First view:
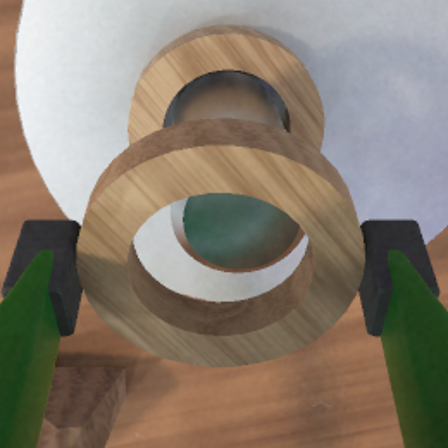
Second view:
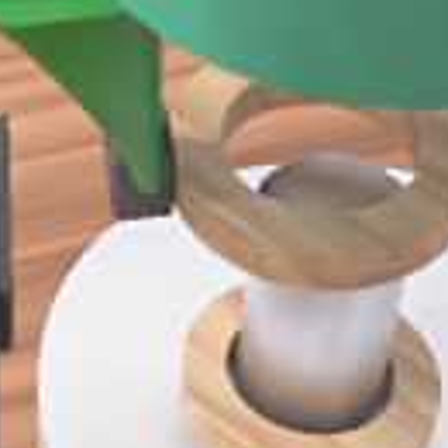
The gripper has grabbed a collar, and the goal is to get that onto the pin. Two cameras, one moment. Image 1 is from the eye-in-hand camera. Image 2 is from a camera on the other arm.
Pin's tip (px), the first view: (242, 219)
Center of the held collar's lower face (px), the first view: (220, 237)
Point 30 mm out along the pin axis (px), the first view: (263, 339)
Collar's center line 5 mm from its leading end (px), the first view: (220, 258)
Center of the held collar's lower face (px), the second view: (315, 172)
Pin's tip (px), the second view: (337, 196)
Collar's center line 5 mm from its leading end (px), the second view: (319, 148)
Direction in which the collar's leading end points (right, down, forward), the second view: [0.11, 0.68, 0.72]
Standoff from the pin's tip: 5.1 mm
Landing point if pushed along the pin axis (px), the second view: (311, 199)
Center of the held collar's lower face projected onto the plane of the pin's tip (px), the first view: (218, 221)

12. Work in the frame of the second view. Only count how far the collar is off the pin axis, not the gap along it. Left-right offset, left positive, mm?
3.5 mm

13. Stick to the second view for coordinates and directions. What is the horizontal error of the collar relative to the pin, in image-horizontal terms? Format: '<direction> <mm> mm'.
left 3.5 mm

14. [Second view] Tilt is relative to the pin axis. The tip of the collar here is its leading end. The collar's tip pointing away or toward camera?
away

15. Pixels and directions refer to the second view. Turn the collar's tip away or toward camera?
toward

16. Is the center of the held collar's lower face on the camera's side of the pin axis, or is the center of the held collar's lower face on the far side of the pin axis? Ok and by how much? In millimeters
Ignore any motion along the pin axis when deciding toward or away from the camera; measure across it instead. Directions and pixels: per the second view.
Camera's side, 1.5 mm

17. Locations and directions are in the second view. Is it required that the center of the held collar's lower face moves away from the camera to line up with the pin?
Yes

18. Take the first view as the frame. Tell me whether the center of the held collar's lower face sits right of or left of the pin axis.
Left

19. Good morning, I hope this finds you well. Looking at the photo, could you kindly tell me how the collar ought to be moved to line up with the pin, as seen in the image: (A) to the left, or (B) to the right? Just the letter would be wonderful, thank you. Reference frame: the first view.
B
